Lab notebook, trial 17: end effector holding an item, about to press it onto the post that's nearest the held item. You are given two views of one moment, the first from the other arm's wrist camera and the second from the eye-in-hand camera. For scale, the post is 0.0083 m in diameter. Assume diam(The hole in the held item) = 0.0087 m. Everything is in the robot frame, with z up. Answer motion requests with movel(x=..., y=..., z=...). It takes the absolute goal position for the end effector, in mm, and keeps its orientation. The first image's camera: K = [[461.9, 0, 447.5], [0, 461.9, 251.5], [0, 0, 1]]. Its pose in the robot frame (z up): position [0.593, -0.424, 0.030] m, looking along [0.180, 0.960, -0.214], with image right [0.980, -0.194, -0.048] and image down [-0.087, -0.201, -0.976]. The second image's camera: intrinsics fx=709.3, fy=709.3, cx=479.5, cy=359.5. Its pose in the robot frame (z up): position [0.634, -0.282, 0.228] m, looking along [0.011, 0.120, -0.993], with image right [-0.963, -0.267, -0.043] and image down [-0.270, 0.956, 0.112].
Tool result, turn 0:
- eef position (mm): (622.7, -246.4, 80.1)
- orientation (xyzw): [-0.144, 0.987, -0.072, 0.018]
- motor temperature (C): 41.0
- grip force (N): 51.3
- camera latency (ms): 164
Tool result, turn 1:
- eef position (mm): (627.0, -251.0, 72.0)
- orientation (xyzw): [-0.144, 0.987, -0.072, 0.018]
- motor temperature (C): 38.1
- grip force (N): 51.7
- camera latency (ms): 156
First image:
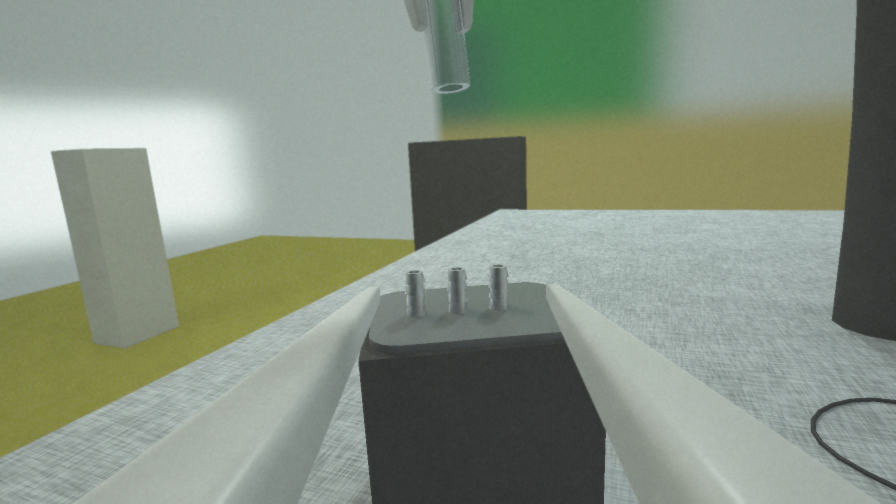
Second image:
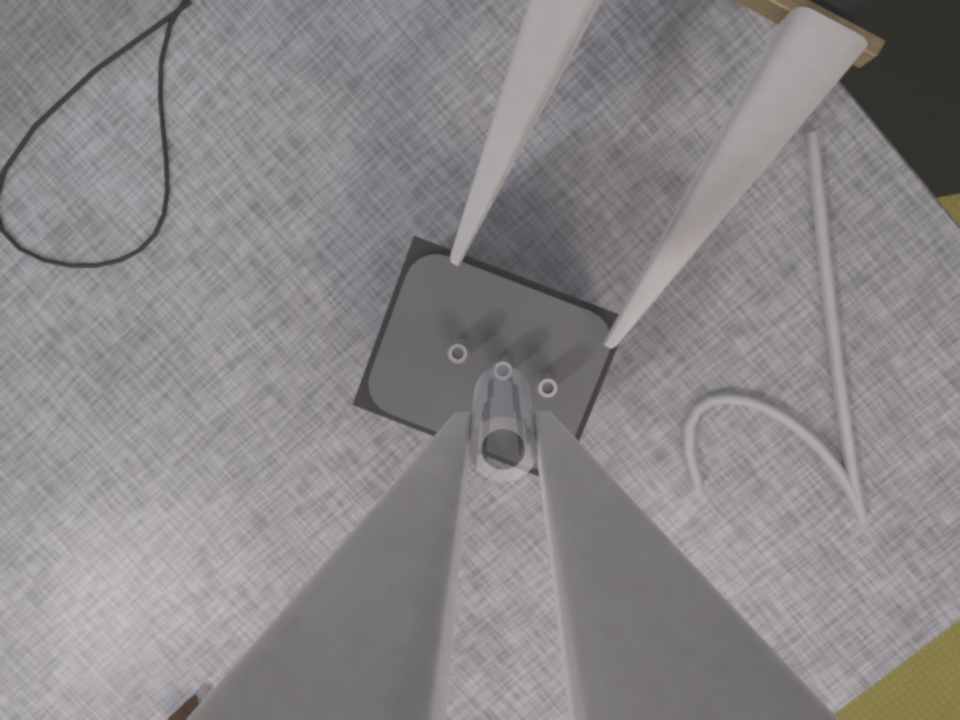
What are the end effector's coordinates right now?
(627.0, -251.0, 72.0)

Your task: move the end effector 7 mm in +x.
movel(x=634.0, y=-251.0, z=72.0)

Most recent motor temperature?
38.1 C
